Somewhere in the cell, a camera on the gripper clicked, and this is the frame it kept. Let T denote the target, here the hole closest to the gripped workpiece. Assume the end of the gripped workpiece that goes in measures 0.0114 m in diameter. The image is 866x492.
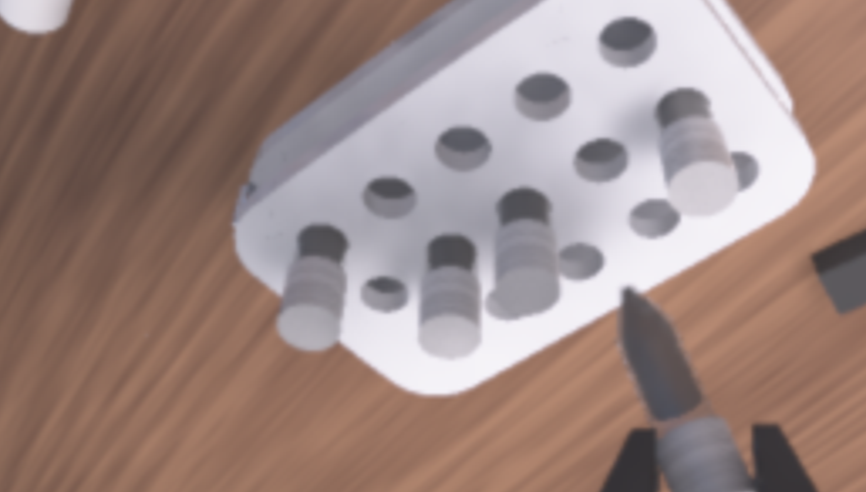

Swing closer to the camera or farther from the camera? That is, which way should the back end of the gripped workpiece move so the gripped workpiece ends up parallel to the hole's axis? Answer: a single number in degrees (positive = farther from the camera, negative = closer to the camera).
-15
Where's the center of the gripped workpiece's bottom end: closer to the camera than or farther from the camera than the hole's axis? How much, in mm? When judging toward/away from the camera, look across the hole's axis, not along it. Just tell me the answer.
1 mm farther
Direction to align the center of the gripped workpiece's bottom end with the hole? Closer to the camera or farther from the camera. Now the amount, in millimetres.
1 mm closer
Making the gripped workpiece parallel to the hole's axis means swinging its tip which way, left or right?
right
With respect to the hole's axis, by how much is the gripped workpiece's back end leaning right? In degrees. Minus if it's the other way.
13
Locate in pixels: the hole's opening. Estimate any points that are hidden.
[601, 161]
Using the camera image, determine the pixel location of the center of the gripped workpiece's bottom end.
[625, 287]
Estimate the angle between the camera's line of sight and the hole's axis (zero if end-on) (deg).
38
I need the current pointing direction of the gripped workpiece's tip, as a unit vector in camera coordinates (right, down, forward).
[-0.36, -0.77, 0.53]
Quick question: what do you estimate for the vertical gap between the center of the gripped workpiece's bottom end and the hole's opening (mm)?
38
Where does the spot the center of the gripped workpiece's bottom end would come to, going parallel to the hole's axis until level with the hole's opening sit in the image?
[607, 162]
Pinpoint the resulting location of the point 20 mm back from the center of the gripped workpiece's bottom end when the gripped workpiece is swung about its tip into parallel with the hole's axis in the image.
[637, 367]
